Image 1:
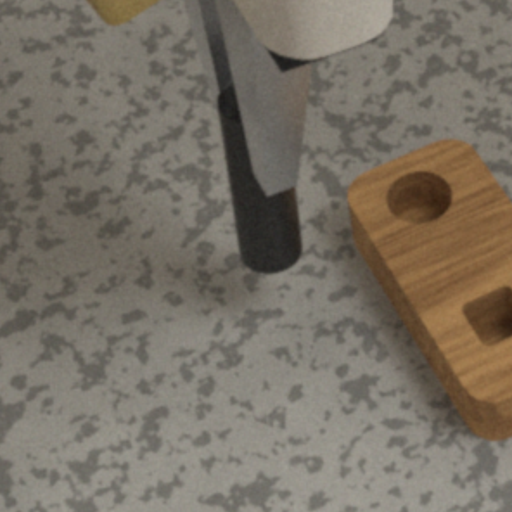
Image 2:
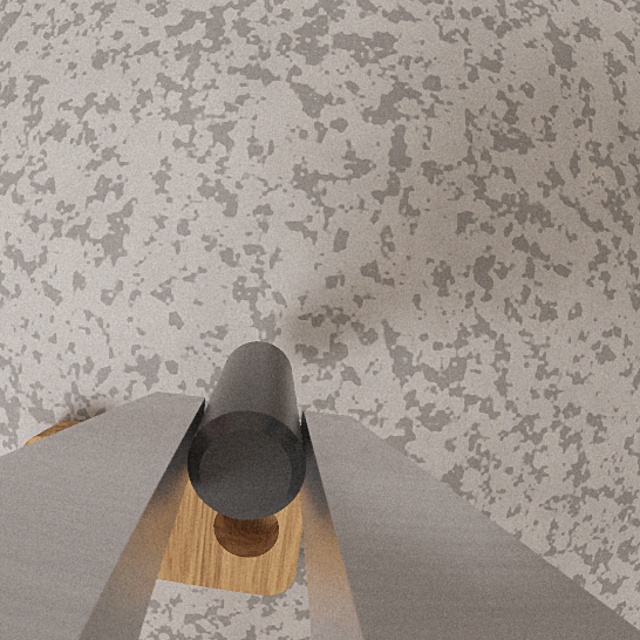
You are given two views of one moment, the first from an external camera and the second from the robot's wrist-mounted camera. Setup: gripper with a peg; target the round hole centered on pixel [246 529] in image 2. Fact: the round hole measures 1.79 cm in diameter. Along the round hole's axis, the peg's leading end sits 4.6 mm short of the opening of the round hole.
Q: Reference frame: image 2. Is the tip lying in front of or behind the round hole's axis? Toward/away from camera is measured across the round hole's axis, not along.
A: In front
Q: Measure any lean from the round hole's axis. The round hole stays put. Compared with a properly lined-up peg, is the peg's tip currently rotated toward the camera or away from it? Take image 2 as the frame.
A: The tip is rotated 3° toward the camera.
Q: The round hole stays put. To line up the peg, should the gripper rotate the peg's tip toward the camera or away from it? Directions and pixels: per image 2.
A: Rotate the tip 3° away from the camera.
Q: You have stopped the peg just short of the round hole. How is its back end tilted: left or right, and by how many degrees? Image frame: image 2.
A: Right, 4°
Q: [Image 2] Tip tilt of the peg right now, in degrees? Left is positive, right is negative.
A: +4°
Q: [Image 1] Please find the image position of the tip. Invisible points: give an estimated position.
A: [271, 255]
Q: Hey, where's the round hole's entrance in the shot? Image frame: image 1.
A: [419, 197]
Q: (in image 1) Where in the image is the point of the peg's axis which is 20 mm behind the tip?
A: [264, 203]
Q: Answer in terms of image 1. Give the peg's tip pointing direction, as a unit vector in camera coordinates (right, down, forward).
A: [-0.01, 0.70, 0.72]
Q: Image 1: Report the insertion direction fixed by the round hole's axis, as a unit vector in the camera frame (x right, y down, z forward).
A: [0.02, 0.63, 0.77]
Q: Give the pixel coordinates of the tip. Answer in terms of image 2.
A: [258, 373]
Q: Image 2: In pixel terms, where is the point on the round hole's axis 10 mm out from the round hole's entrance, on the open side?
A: [242, 546]
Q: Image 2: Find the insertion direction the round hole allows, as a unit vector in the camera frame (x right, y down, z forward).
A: [0.02, -0.17, 0.99]
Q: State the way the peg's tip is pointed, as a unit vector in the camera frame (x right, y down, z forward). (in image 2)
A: [-0.03, -0.24, 0.97]
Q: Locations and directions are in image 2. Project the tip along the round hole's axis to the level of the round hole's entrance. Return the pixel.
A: [259, 370]
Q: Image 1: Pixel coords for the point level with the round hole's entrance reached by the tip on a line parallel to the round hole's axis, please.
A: [273, 265]
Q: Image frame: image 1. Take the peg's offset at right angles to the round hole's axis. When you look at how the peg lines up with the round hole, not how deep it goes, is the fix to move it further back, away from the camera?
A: Yes
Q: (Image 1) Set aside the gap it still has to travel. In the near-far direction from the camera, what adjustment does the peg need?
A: Move it farther from the camera.
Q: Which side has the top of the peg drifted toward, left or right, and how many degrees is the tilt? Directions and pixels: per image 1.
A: Right, 2°
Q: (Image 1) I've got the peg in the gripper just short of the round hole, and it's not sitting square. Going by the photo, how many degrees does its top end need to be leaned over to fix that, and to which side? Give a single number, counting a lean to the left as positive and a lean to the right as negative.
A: 2°
